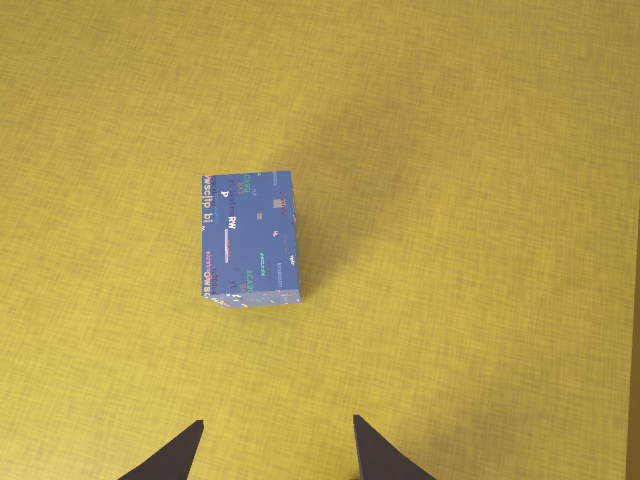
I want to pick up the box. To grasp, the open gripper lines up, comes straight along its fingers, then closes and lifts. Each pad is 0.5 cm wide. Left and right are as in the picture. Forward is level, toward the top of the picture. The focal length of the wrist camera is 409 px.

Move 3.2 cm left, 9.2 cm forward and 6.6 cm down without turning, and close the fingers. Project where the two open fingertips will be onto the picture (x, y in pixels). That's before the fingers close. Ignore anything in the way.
(192, 251) and (292, 248)

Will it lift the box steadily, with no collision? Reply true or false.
false

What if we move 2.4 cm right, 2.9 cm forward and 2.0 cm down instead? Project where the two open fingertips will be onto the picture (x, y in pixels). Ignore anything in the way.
(268, 352) and (397, 348)

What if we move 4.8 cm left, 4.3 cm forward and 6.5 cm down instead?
(159, 328) and (264, 325)

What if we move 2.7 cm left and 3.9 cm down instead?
(172, 411) and (295, 407)

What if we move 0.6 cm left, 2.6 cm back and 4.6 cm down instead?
(212, 462) and (335, 458)
